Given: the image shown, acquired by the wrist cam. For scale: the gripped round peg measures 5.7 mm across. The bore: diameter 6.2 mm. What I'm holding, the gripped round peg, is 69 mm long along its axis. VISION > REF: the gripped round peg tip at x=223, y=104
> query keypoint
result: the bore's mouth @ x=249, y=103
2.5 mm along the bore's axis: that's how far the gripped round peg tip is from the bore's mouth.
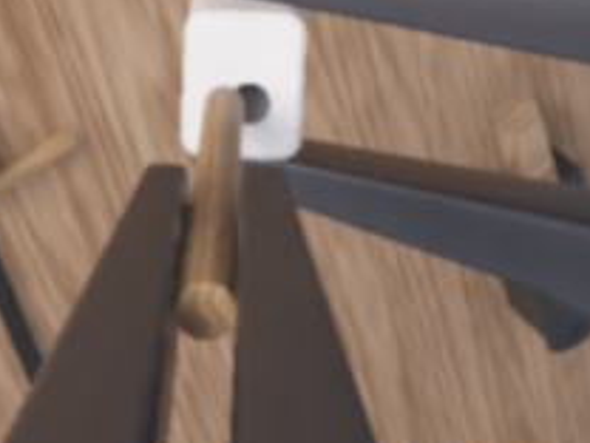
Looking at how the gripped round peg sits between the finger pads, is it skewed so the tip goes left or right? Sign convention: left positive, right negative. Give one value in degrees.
0.1
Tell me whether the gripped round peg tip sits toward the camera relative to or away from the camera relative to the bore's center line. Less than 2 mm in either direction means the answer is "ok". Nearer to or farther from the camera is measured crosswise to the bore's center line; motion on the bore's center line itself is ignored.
ok
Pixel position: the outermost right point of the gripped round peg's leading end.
x=243, y=106
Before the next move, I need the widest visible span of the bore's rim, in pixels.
44 px
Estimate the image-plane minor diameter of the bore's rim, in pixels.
43 px
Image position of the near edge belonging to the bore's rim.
x=251, y=81
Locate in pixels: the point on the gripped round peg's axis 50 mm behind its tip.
x=211, y=236
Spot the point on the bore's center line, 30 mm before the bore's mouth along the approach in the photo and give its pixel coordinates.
x=247, y=172
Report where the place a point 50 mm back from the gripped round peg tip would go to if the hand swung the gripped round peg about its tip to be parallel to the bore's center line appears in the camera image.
x=210, y=236
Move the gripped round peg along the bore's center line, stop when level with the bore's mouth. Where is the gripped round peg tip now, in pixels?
x=224, y=99
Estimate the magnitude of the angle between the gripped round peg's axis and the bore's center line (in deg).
0.1°
